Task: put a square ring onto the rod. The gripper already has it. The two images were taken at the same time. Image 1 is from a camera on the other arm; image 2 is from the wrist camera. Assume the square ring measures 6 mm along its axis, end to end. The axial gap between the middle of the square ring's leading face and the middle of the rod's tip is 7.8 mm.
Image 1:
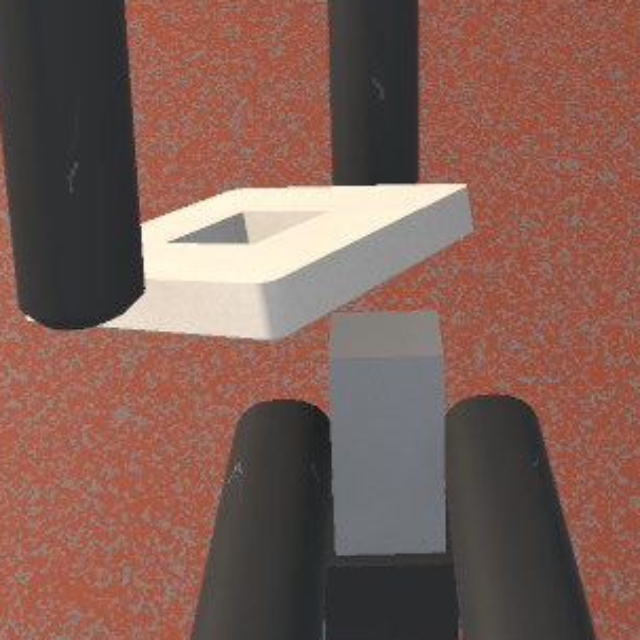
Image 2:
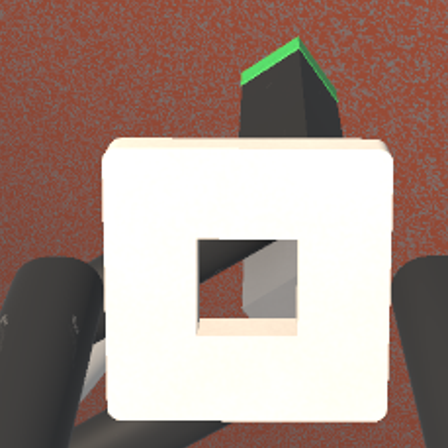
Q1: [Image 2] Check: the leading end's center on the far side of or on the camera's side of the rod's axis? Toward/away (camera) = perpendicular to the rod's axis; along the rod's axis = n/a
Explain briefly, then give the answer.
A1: Image 2: leading end at [248, 271], rod at [302, 318]
Image 1: leading end at [257, 274], rod at [385, 333]
Let g be the gap along the axis, d the offset away from image 2's camera, and s the offset to the right in image 2
s ≈ -8.0 mm
In image 2 it looks -6.9 mm out along the axis: 0.55 g + 0.84 d + 0.04 s = -6.9
In image 1 it looks 7.3 mm out along the axis: 0.92 g - 0.22 d + 0.34 s = 7.3
Solving: g = 7.8 mm, d = -12.9 mm
=> Camera's side
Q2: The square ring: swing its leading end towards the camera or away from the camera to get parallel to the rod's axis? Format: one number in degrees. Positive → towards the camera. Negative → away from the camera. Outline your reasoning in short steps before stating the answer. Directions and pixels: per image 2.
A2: Leading end at [248, 271]
10 mm back along its center line: [246, 299]
If it were straight, that would be at [247, 310]
The difference has a component of 10.4 px towards the camera
At about 6.46 px/mm, that's 10.4 / 6.46 = 1.6 mm
Its rear end leans asin(1.6 / 10) = 9° that way, so its leading end points away from the camera
=> +9
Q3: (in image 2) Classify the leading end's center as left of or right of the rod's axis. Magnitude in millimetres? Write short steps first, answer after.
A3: Leading end at [248, 271], rod at [302, 318]
Gap along the axis ≈ 7.8 mm
Pushed straight on, it lands at [249, 244]
Its miss has a component of 52.3 px left
Scale that way ≈ 6.52 px/mm
Offset = 52.3 / 6.52 = 8.0 mm
=> Left, 8.0 mm
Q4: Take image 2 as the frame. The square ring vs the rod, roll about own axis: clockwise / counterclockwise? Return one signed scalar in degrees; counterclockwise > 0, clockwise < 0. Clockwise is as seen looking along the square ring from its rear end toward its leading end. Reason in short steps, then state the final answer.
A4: Across its leading end, its midline runs from [111, 271] to [385, 272]
Matched to the rod, that would run from [136, 344] to [362, 197]
So it's rolled about 35° clockwise
=> -35
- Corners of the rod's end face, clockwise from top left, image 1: [331, 313], [437, 310], [443, 355], [327, 358]
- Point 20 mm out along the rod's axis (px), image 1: [381, 175]
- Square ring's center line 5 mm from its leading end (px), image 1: [249, 234]
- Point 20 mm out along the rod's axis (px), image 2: [307, 400]
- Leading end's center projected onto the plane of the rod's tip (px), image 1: [260, 334]
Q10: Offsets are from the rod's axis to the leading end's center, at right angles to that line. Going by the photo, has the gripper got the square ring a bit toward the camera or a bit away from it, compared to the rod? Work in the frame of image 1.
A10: A bit away from the camera, 1.3 mm.
